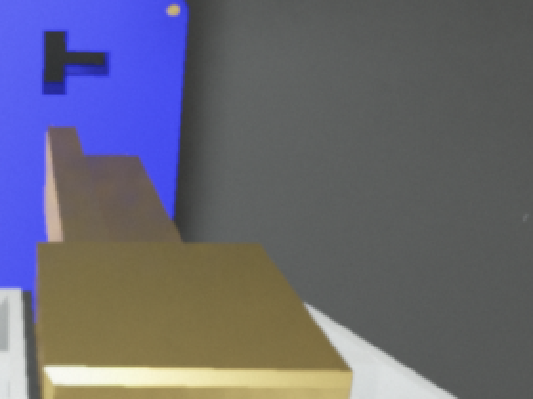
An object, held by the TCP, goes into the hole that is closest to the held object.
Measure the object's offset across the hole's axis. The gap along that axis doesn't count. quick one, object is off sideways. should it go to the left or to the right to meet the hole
to the right

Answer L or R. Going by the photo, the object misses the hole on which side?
L

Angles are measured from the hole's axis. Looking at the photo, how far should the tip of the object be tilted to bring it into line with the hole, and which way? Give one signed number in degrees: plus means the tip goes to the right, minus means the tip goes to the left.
2°

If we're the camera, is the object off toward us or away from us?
away from us

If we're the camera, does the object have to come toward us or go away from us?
toward us
